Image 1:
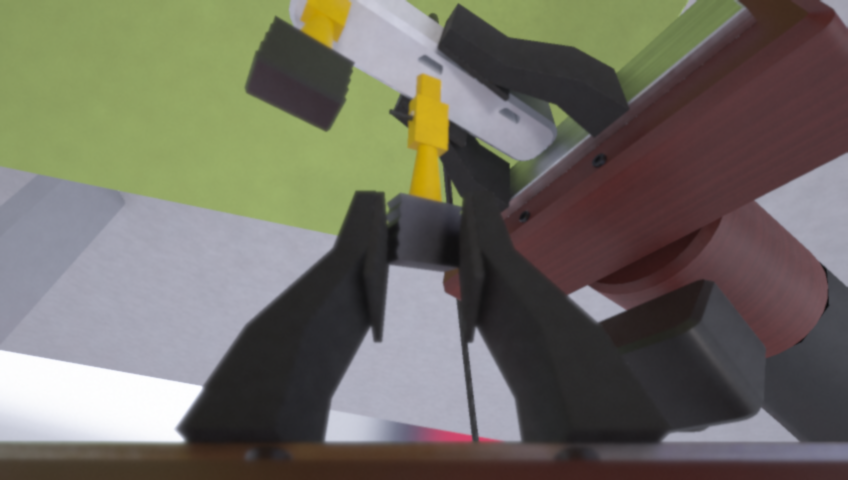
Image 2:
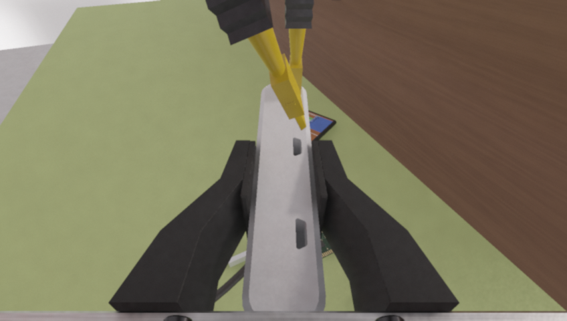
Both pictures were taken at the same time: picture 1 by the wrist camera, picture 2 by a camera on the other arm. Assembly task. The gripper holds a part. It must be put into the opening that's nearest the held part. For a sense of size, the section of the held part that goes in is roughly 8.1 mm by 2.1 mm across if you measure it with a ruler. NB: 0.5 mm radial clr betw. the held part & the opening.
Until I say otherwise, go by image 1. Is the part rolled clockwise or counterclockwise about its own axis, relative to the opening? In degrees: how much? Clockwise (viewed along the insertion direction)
Counterclockwise, 5 degrees
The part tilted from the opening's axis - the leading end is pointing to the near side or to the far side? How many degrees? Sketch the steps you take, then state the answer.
If it were straight, the part would be seen about 30° from end-on
It's seen about 53° from end-on
Its tail end leans 53 - 30 = 23° to the far side, so its leading end points to the near side
Answer: Near side, 23 degrees
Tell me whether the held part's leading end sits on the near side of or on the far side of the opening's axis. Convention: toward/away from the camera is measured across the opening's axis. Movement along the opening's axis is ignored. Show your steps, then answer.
Image 1: leading end at [430, 78], opening at [431, 64]
Image 2: leading end at [302, 120], opening at [297, 146]
Let g be the gap along the axis, d the offset away from image 1's camera, and s the offset to the right in image 1
s ≈ -0.3 mm
In image 1 it looks 3.8 mm out along the axis: 0.47 g + 0.88 d = 3.8
In image 2 it looks 8.6 mm out along the axis: 0.69 g - 0.44 d - 0.57 s = 8.6
Solving: g = 11.2 mm, d = -1.6 mm
Answer: Near side
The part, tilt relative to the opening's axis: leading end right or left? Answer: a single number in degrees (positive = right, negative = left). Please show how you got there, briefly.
Leading end at [430, 78]
50 mm back along its center line: [423, 243]
If it were straight, that would be at [429, 203]
The difference has a component of 6.3 px left
At about 4.17 px/mm, that's 6.3 / 4.17 = 1.5 mm
Its tail end leans asin(1.5 / 50) = 2° that way, so its leading end points right
Answer: 2
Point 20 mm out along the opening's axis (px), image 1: [431, 101]
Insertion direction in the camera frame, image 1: [0.01, -0.80, 0.60]
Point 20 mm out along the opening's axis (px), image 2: [299, 100]
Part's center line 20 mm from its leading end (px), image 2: [281, 77]
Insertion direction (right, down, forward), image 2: [0.00, 0.65, 0.76]
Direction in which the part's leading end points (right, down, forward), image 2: [0.34, 0.45, 0.82]
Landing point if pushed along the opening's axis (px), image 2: [300, 144]
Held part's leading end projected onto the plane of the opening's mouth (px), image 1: [430, 58]
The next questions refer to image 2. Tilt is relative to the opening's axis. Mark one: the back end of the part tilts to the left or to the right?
left
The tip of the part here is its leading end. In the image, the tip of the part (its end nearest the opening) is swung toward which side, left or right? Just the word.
right
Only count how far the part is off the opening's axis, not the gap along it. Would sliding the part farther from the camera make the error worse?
Yes
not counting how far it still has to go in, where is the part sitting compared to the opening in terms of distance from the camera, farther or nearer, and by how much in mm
farther, 1.3 mm
